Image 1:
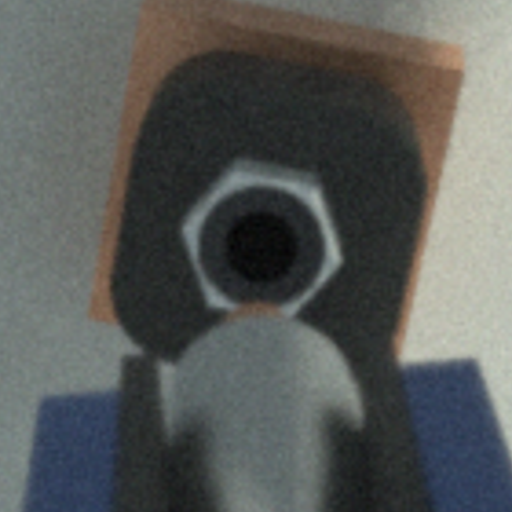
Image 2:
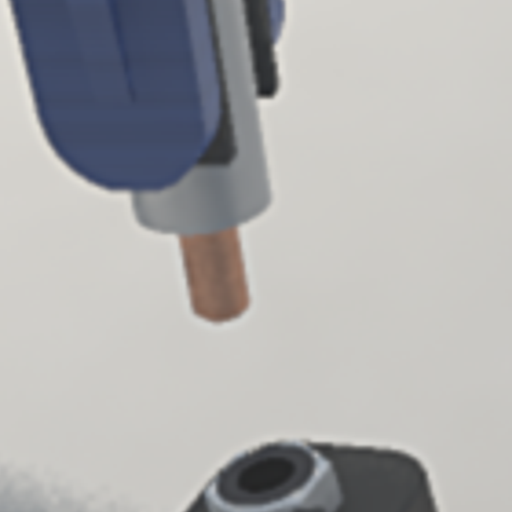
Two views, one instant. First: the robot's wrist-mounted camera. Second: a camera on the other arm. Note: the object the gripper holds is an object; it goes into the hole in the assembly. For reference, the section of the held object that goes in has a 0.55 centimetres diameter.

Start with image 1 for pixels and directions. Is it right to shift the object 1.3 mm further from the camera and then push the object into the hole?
No. That move goes the wrong way. Swing the object's tail end 5° to the left and 7° nearer to the camera, pivoting on its leading end. Move the object 1.3 mm nearer to the camera. Then push it straight in.
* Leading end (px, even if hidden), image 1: [255, 332]
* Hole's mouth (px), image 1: [261, 247]
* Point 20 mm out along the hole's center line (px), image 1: [253, 320]
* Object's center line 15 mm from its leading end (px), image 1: [264, 428]
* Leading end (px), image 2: [222, 313]
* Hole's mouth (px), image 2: [266, 475]
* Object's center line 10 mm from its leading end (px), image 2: [205, 214]
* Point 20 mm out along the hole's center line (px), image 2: [205, 303]
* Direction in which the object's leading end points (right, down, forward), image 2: [0.06, 0.82, 0.58]
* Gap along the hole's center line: 18.7 mm
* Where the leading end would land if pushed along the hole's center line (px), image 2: [278, 474]
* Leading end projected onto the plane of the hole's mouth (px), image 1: [263, 263]
